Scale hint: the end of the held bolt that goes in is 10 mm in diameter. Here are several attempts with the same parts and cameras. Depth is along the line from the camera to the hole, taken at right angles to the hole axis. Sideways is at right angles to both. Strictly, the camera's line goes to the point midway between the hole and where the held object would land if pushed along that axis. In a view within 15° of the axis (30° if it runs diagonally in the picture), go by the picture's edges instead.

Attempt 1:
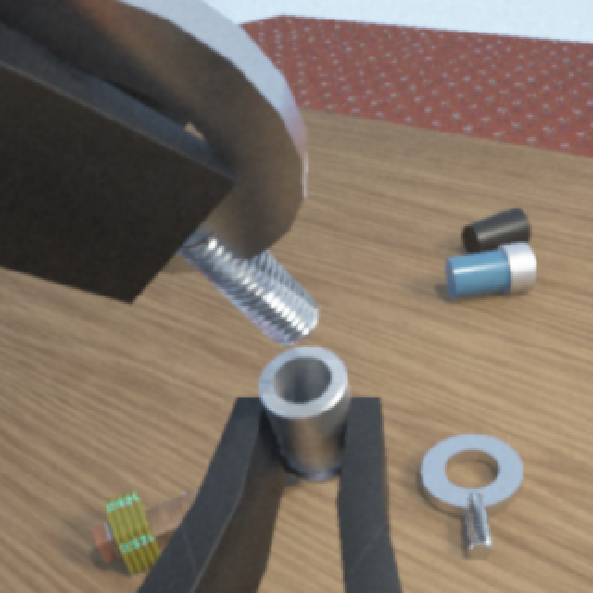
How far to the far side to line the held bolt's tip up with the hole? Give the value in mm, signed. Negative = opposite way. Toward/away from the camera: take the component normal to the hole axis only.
-5.1
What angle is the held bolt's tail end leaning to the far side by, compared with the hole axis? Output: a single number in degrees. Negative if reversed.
-1
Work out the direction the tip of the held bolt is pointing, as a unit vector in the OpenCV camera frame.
[0.31, 0.46, 0.83]
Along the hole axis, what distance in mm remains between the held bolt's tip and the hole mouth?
10.0 mm

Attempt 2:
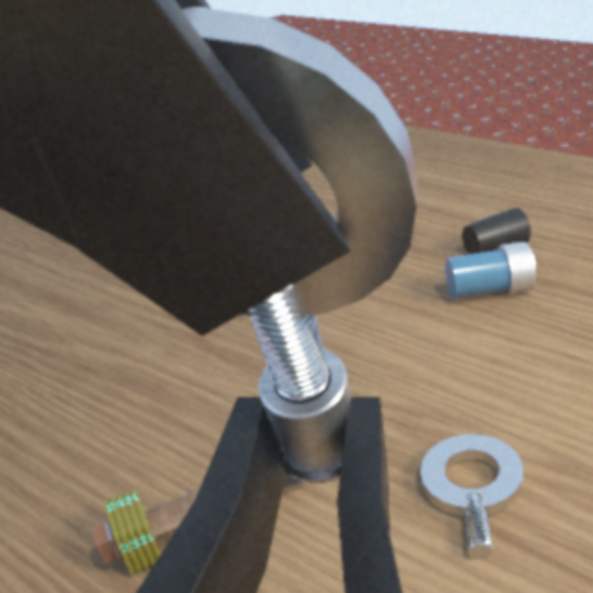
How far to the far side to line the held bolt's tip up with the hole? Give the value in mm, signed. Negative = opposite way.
0.0
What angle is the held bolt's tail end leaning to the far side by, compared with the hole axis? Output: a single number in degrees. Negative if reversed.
0
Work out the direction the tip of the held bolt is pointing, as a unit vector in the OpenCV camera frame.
[0.00, 0.60, 0.80]
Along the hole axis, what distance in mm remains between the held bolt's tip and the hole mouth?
0.3 mm

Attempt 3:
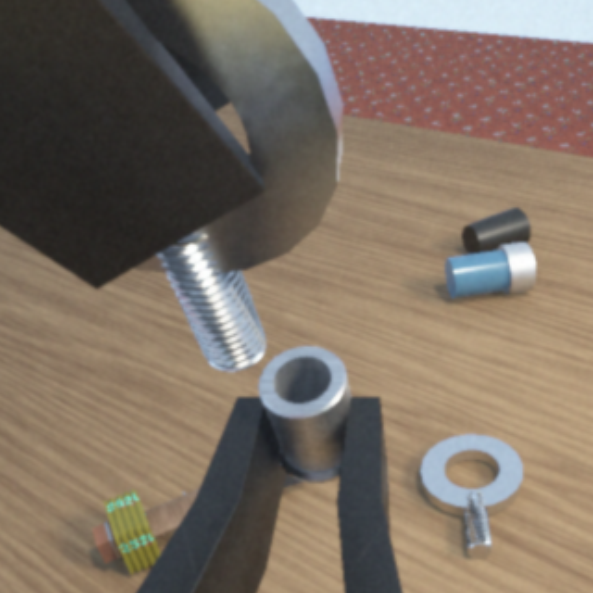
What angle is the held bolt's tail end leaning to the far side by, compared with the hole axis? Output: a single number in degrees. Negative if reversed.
0
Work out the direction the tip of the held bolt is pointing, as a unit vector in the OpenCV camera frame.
[0.00, 0.60, 0.80]
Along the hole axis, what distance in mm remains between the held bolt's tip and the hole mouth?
13.1 mm

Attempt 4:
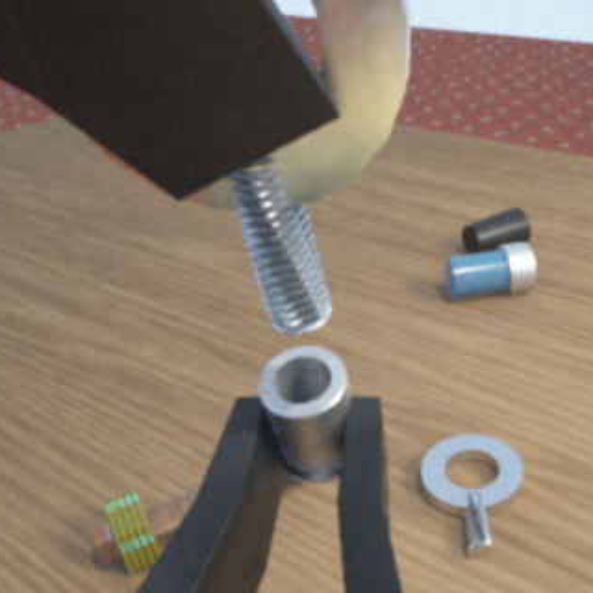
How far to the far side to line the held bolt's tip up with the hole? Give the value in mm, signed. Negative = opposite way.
1.0
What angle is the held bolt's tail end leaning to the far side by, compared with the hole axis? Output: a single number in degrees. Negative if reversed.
13
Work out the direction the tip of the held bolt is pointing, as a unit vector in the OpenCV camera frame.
[0.08, 0.76, 0.65]
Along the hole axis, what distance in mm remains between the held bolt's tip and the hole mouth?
17.7 mm

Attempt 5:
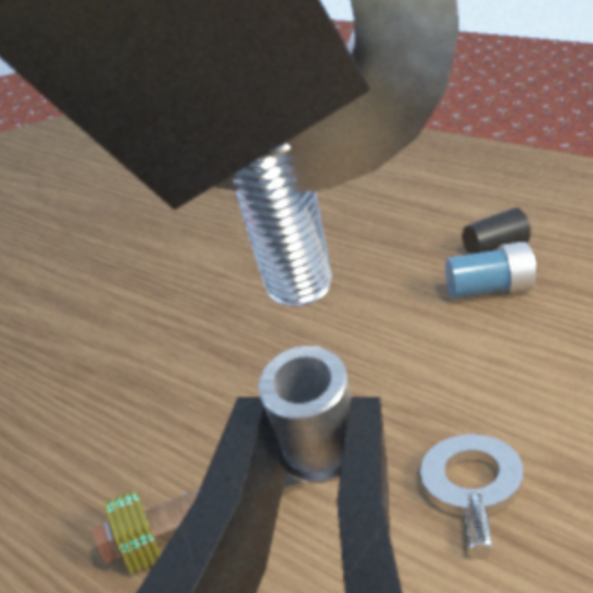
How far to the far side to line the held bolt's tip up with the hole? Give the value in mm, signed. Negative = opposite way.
2.0
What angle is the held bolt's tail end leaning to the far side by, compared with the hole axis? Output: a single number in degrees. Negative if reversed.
-4
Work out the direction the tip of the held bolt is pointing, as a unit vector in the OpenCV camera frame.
[-0.03, 0.55, 0.84]
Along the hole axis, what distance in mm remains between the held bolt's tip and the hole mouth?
26.4 mm
